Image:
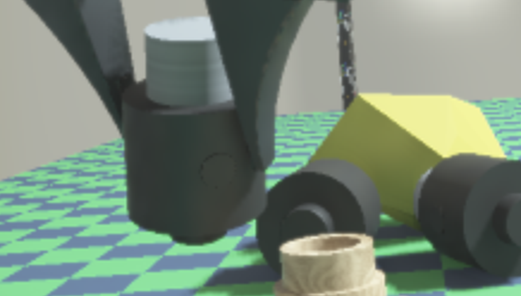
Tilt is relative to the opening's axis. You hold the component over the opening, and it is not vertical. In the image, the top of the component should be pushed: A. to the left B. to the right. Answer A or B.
A

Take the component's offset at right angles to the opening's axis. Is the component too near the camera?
No

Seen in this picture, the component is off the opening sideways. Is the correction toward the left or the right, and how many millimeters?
Toward the right, 28.5 mm

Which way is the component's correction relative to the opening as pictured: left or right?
Right

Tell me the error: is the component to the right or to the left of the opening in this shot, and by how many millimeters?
To the left, 28.5 millimeters

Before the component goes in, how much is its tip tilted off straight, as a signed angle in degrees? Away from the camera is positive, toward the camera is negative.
+16°
